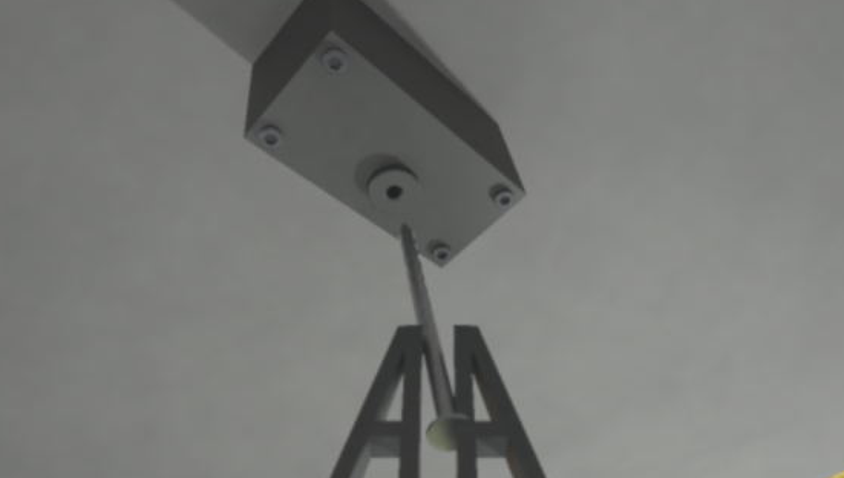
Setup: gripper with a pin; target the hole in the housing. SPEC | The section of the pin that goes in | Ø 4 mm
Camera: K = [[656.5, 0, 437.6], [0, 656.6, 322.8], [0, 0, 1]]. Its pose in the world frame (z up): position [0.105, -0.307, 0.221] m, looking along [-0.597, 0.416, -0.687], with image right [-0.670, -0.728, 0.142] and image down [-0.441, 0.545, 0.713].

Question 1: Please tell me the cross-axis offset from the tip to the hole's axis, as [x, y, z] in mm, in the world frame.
[-6.4, 6.5, 0.0]
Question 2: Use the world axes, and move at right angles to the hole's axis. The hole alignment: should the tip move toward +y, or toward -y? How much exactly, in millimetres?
+y, 6 mm
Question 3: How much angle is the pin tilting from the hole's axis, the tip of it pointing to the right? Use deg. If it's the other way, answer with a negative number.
-1
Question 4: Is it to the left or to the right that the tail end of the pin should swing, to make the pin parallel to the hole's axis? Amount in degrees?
Left, 1°
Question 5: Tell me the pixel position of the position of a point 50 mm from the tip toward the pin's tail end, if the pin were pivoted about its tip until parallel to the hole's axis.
(427, 362)
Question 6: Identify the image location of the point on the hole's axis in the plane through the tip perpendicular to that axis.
(403, 249)
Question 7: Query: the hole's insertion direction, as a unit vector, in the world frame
[0.00, 0.00, -1.00]
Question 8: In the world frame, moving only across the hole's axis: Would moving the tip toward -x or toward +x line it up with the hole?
-x
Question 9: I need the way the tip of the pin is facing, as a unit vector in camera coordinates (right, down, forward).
[-0.15, -0.61, 0.78]
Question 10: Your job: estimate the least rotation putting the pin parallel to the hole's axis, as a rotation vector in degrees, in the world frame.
[-6, -5, 0]
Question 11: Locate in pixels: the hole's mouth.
(394, 193)
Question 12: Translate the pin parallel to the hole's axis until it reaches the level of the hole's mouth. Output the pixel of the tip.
(394, 167)
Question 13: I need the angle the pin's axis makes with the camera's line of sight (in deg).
30°
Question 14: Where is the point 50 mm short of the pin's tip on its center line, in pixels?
(429, 339)
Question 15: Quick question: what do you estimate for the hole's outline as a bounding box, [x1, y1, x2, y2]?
[386, 186, 402, 200]
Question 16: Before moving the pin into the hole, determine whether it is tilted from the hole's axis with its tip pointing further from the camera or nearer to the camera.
Further
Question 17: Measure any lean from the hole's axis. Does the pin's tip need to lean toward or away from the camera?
It needs to lean toward the camera.
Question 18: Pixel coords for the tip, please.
(403, 223)
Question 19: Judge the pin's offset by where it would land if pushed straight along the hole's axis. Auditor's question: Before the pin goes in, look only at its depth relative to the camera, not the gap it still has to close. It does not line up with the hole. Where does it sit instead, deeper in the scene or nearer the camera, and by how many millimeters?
Nearer the camera, 9 mm
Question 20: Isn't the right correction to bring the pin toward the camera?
No
